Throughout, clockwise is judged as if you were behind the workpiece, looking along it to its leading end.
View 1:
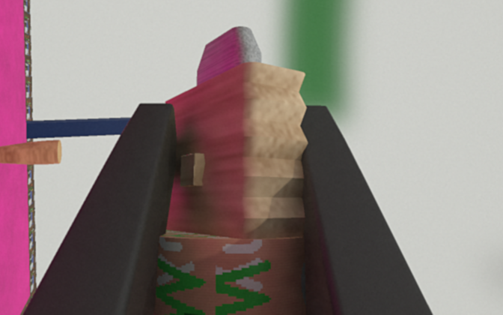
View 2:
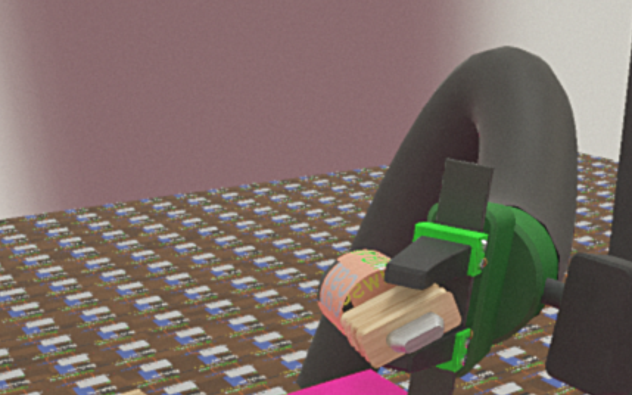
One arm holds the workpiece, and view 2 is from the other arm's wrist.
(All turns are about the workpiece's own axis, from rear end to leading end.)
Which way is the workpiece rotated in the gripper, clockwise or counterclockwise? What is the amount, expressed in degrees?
32° clockwise
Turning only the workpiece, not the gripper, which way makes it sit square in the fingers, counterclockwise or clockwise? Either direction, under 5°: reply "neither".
counterclockwise
